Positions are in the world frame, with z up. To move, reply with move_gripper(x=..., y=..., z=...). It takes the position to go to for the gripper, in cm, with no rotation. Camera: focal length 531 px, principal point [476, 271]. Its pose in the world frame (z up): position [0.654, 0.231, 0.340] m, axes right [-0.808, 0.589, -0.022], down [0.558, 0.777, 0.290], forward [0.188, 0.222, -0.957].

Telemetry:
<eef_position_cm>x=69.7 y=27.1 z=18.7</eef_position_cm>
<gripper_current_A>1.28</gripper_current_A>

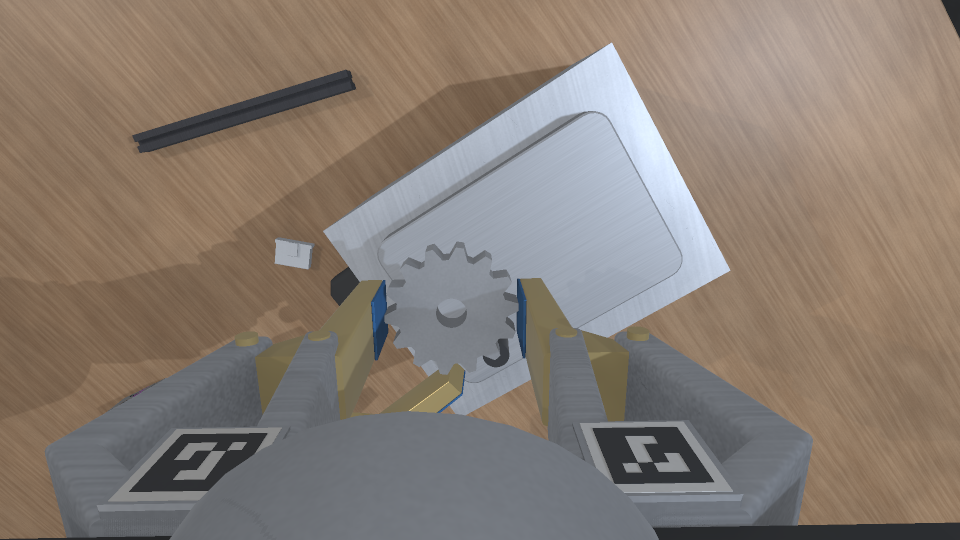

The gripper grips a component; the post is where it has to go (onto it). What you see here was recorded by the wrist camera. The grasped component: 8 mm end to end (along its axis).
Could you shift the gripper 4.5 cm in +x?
move_gripper(x=74.2, y=27.1, z=18.7)

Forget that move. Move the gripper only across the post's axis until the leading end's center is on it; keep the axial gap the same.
move_gripper(x=69.8, y=29.5, z=18.7)
